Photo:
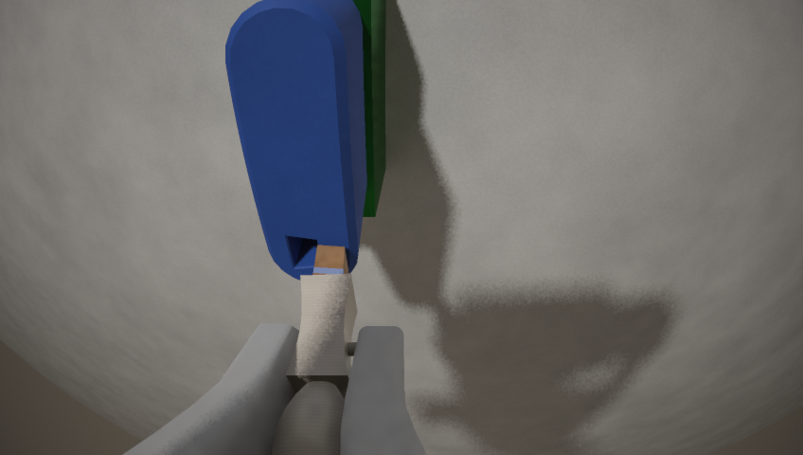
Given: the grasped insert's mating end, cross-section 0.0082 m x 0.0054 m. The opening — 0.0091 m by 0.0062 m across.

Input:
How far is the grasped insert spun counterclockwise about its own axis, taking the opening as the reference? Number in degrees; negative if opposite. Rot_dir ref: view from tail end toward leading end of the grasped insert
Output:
+2
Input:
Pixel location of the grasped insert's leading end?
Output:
[333, 258]
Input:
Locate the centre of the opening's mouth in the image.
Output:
[304, 253]
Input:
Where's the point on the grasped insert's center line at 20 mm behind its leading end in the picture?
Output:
[326, 341]
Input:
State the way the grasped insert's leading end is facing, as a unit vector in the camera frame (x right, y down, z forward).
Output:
[-0.06, -0.64, 0.76]
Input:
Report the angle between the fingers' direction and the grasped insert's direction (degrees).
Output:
27
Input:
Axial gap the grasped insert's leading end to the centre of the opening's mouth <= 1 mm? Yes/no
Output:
Yes
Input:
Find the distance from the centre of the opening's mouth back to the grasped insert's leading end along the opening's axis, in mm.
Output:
1
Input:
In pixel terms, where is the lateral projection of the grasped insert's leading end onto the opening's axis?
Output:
[304, 256]
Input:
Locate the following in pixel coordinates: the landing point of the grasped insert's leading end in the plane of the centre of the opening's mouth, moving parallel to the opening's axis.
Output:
[334, 255]
